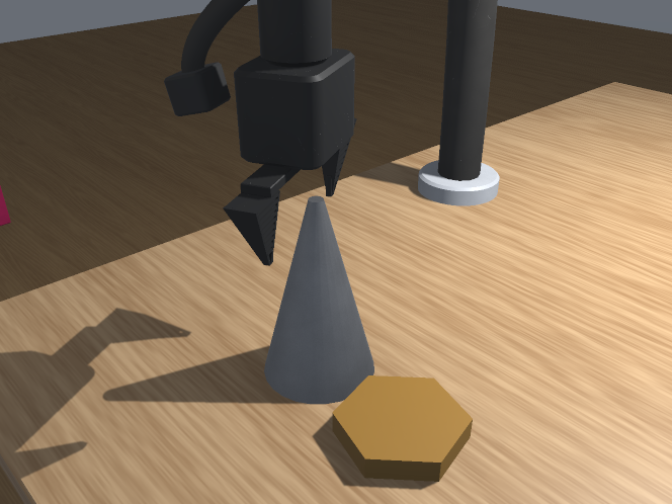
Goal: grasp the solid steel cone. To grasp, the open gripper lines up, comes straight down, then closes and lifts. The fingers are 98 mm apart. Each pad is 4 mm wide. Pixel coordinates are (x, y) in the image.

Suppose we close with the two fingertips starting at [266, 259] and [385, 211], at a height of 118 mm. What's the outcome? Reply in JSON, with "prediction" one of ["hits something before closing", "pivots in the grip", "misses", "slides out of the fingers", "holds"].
{"prediction": "misses"}
